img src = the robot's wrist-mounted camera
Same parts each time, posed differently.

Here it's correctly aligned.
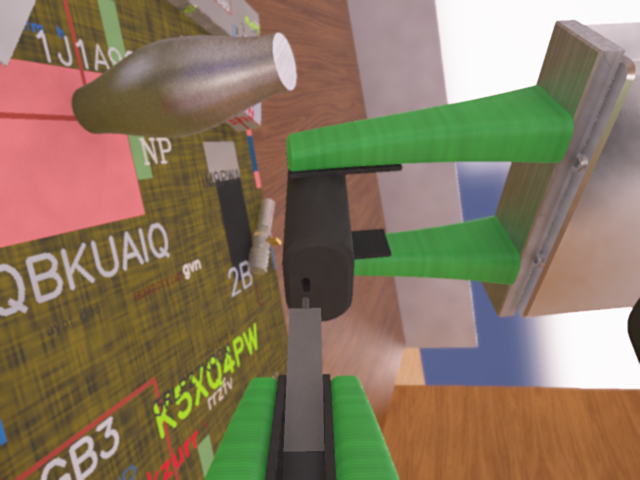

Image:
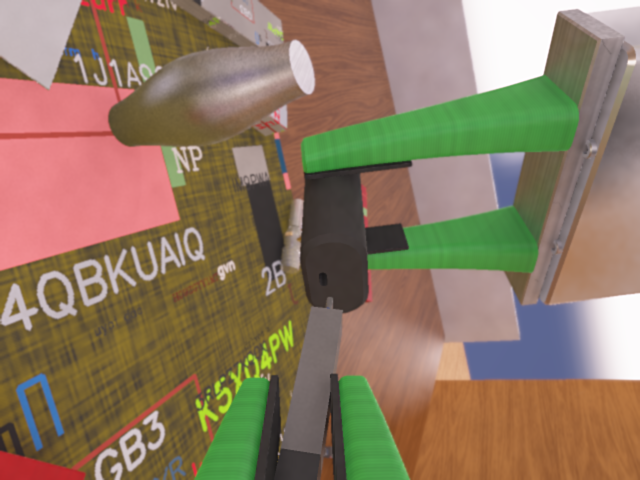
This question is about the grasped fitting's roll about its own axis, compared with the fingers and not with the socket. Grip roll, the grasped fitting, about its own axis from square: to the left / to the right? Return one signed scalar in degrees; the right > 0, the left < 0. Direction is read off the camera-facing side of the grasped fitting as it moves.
-0.1
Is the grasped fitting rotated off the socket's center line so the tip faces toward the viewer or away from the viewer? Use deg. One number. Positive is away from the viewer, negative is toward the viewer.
-0.8
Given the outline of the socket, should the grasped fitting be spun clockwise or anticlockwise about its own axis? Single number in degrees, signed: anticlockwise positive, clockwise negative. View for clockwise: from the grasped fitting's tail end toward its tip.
4.9
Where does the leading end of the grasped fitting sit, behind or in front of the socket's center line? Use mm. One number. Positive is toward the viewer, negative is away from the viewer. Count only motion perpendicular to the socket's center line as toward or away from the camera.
5
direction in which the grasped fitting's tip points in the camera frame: [0.16, -0.68, 0.72]

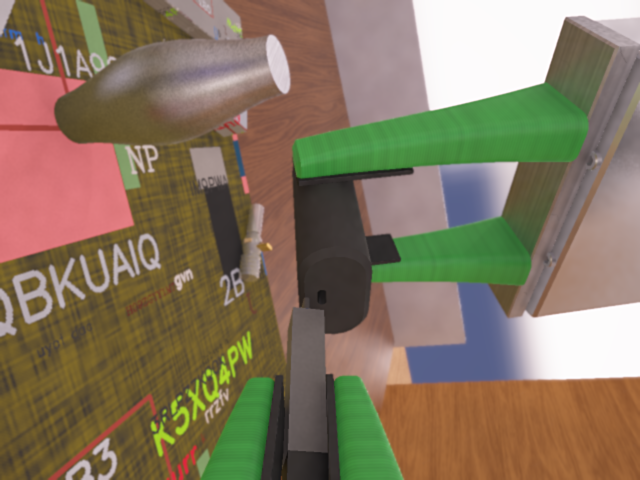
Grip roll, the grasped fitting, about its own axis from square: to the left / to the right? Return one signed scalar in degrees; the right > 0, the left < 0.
11.1
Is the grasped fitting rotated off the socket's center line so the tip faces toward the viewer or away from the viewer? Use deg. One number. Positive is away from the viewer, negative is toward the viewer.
0.0
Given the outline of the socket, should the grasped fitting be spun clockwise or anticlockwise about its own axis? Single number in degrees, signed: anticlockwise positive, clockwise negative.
11.1
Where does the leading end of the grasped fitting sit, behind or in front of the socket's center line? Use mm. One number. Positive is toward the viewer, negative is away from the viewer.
-1
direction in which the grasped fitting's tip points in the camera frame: [-0.02, -0.67, 0.74]
